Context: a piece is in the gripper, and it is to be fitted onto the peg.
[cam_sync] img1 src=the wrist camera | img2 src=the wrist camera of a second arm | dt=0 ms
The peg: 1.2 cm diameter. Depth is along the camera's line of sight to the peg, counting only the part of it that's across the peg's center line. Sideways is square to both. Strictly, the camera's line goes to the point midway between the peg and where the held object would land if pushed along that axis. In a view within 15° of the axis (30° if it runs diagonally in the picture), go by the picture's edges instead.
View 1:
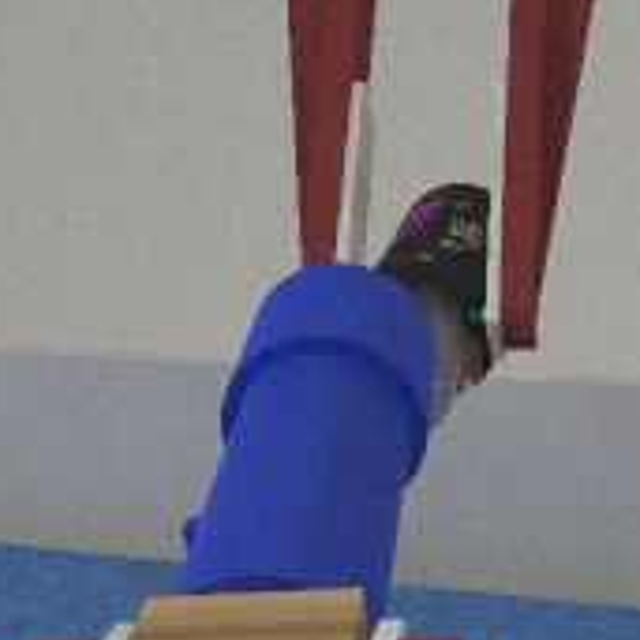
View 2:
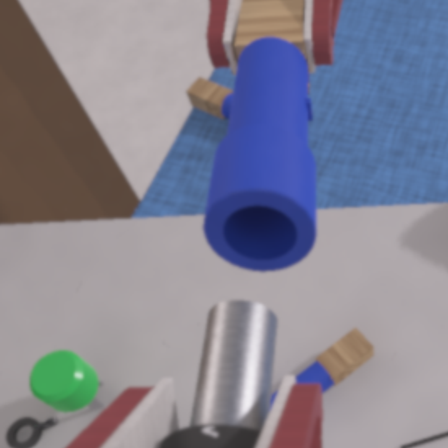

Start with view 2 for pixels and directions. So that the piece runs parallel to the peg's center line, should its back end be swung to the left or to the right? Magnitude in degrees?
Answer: Right, 2 deg

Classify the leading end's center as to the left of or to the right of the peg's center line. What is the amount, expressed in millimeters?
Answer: Right, 1.1 mm

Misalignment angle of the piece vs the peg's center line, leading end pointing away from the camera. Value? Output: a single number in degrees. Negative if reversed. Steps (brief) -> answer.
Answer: Leading end at [260, 234]
50 mm back along its center line: [272, 81]
If it were straight, that would be at [282, 53]
The difference has a component of 27.3 px further from the camera
At about 3.91 px/mm, that's 27.3 / 3.91 = 7.0 mm
Its back end leans asin(7.0 / 50) = 8° that way, so its leading end points nearer to the camera
So: -8

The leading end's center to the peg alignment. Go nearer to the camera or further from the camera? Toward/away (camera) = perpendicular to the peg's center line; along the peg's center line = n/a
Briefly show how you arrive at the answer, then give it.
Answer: View 2: leading end at [260, 234], peg at [243, 319]
View 1: leading end at [344, 347], peg at [400, 390]
Let g be the gap along the axis, d the offset away from view 2's camera, and s the offset to the right in view 2
s ≈ 1.1 mm
In view 2 it looks 14.8 mm out along the axis: 0.85 g - 0.52 d = 14.8
In view 1 it looks -1.8 mm out along the axis: 0.36 g + 0.71 d + 0.61 s = -1.8
Solving: g = 11.7 mm, d = -9.4 mm
So: Further
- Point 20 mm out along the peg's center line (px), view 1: [372, 455]
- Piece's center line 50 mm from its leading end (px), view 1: [276, 630]
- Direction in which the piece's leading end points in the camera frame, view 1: [-0.05, -0.50, 0.86]
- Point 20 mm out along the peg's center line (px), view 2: [254, 230]
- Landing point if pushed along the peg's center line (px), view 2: [253, 289]
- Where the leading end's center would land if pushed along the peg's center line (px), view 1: [363, 316]

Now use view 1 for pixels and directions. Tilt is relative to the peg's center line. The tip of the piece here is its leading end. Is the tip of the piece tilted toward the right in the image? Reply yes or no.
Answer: no

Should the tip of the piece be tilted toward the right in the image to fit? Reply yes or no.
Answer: yes
